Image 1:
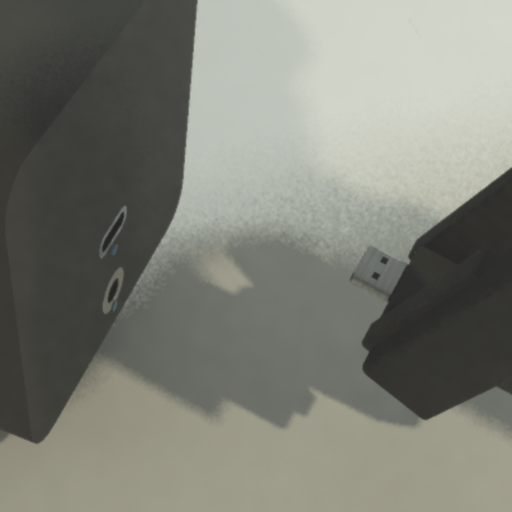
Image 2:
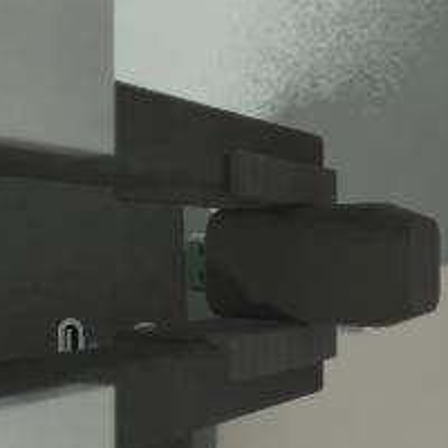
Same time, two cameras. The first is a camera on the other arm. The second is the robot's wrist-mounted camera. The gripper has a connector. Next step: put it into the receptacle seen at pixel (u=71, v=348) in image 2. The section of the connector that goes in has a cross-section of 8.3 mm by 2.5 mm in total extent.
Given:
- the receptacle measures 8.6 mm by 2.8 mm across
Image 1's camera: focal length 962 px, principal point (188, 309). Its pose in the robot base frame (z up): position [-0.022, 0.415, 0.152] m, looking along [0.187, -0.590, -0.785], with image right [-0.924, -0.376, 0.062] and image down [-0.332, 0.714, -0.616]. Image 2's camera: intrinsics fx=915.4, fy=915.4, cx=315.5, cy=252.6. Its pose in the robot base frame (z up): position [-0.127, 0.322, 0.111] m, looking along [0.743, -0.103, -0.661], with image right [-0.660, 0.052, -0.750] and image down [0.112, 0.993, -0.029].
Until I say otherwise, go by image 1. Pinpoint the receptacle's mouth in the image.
(113, 231)
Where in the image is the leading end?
(359, 263)
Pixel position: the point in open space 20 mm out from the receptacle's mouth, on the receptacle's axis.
(229, 272)
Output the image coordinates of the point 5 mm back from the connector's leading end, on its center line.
(387, 277)
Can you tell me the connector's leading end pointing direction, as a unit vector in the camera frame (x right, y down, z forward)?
[-0.87, -0.47, 0.16]
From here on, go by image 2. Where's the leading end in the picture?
(193, 262)
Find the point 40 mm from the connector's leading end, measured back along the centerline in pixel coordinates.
(417, 265)
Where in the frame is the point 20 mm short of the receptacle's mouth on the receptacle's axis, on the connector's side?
(129, 343)
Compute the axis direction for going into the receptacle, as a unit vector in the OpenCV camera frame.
[-0.66, 0.11, 0.74]
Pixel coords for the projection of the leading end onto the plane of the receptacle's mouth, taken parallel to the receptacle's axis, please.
(71, 285)
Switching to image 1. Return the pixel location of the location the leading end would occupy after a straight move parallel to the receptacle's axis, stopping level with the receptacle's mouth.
(140, 189)
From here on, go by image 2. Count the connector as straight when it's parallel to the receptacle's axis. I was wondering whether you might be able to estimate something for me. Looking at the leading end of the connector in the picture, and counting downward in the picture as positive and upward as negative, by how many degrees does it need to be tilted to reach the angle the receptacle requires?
+7°
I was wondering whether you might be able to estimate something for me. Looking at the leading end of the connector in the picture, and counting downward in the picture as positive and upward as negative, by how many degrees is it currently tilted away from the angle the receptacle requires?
-7°
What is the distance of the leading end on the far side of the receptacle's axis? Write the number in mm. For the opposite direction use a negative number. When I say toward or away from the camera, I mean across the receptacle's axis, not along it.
1.5
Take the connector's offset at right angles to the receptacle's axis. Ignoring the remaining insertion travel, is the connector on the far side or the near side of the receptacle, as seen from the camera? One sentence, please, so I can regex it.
It is on the far side.
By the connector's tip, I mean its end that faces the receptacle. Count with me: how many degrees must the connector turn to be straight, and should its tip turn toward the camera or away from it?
6 degrees, away from the camera.
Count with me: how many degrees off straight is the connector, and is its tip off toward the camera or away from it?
6 degrees, toward the camera.
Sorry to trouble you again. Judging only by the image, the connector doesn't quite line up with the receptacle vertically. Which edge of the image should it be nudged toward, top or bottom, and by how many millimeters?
Bottom, 10.9 mm
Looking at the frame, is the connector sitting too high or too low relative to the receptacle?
Too high
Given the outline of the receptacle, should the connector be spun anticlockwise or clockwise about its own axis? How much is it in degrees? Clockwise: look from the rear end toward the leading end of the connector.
clockwise, 2 degrees
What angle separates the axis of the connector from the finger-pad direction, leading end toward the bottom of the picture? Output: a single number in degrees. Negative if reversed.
0
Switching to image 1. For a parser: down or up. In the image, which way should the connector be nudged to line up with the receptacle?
down
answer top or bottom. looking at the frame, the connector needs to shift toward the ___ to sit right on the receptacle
bottom
